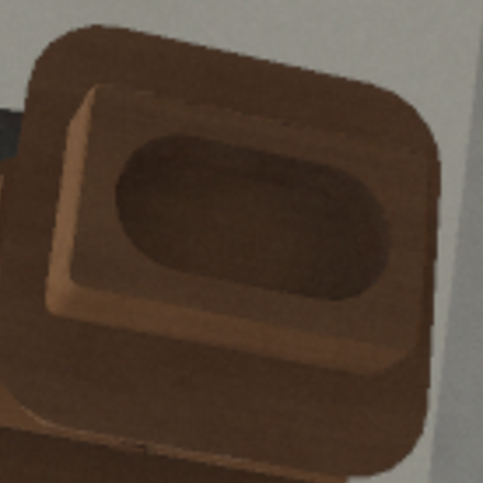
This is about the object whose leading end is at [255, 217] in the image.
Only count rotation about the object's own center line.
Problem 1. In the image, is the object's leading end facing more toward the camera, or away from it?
Toward

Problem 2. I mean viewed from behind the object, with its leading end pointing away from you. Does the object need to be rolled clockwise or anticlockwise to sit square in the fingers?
Clockwise

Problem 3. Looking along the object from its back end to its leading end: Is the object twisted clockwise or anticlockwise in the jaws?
Anticlockwise
